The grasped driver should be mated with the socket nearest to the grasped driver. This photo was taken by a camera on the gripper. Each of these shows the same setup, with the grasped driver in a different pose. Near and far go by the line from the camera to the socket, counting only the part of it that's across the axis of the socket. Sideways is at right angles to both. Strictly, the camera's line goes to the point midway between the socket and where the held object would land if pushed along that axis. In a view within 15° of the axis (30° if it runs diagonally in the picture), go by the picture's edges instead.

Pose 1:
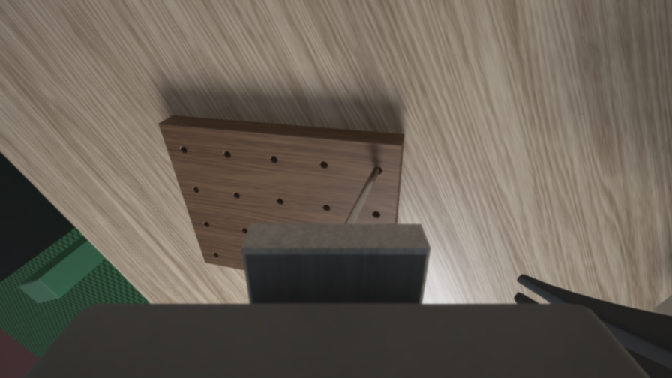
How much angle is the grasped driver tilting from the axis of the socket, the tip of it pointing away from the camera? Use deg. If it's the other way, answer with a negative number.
-6

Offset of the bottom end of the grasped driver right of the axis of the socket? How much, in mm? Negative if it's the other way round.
-0.9

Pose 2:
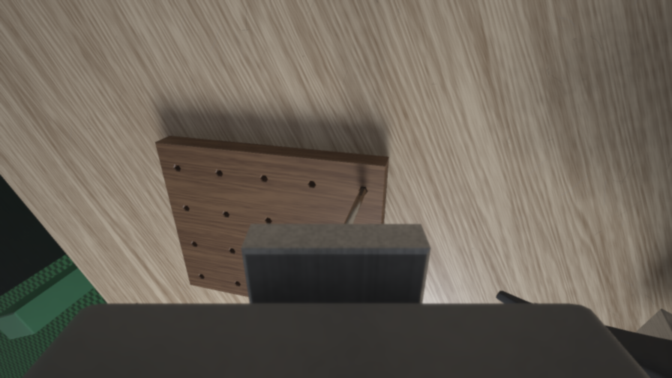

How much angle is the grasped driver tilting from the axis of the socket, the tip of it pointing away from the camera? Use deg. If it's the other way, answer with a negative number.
0

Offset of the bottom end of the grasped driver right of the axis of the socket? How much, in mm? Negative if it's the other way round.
0.0

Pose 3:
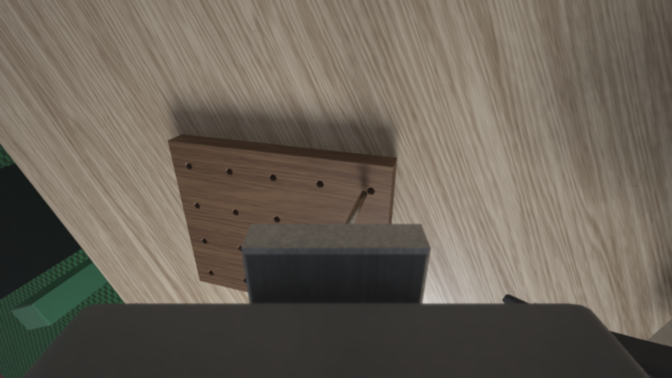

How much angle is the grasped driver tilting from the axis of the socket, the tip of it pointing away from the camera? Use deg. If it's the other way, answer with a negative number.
2

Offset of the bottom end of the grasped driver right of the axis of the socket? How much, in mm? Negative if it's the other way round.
-2.8

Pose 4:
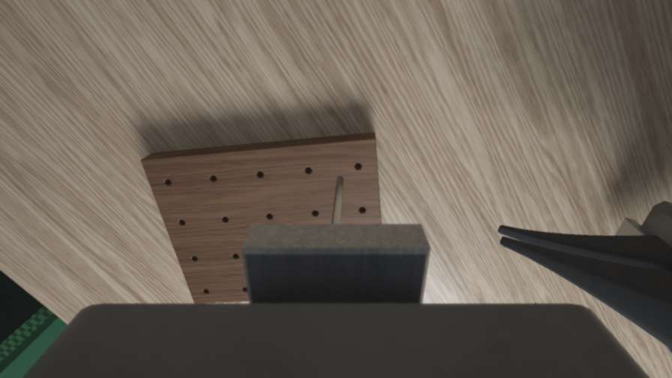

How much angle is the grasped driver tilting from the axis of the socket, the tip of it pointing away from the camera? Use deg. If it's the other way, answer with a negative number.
-6

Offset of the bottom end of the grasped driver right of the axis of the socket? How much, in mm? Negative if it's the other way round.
-10.1

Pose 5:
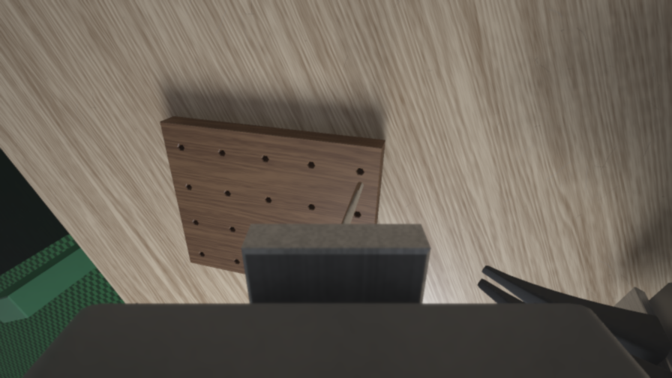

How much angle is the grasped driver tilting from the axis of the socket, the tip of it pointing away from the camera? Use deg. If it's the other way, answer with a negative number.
-2

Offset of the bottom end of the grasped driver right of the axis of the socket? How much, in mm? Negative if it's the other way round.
3.4

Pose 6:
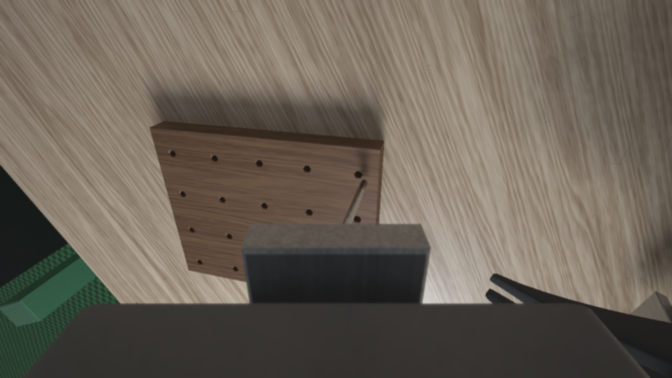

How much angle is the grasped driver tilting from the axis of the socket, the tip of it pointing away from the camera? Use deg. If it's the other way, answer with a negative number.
-2

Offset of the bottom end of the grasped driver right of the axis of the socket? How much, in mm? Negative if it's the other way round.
4.9

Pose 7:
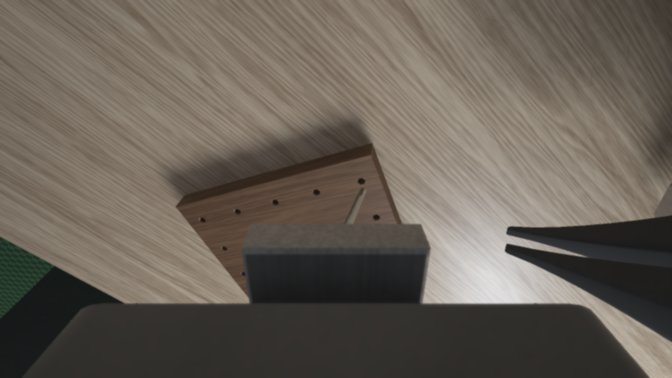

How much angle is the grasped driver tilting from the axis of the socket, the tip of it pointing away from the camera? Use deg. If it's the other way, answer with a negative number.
9

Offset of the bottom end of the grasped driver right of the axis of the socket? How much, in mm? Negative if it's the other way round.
1.9

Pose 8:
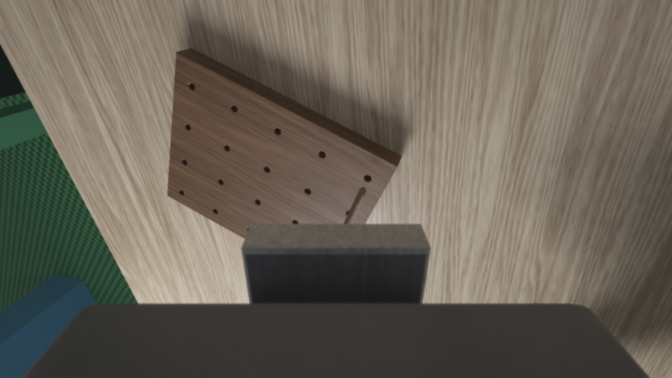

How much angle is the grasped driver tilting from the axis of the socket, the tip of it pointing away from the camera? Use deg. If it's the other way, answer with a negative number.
6

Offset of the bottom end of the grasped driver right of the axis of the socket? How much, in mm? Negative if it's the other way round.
0.9
